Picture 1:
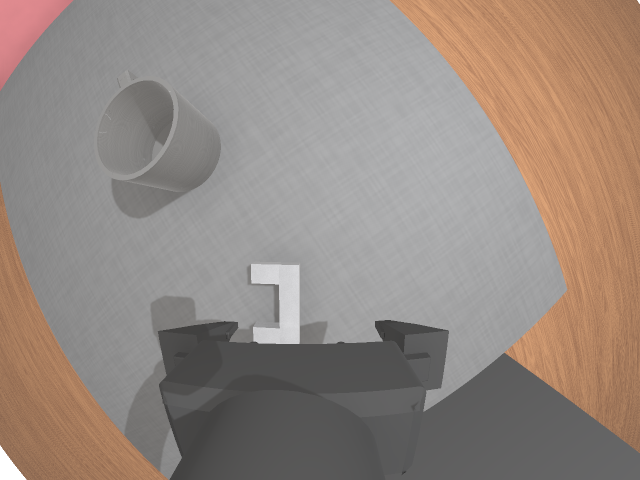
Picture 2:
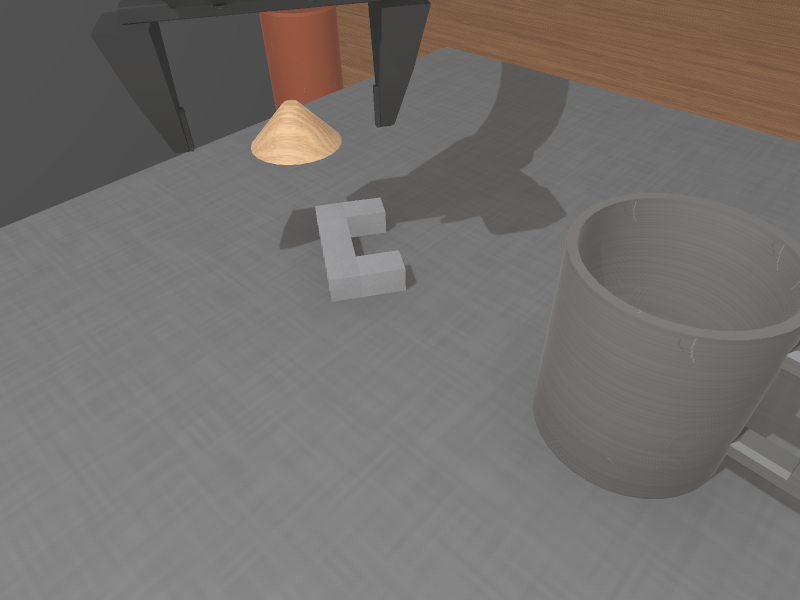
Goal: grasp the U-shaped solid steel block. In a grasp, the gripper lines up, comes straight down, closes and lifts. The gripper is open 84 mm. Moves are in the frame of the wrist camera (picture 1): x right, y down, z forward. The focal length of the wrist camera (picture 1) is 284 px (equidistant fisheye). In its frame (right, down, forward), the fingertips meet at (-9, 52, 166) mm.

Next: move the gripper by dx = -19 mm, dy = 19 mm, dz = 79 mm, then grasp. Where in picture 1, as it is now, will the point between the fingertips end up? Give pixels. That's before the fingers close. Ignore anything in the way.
(288, 320)

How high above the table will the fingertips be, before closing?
3 mm

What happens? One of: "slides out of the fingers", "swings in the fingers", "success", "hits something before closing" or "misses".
success

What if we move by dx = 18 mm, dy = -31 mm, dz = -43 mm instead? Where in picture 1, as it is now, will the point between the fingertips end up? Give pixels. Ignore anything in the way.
(342, 288)

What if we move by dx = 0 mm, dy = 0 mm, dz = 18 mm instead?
(307, 318)
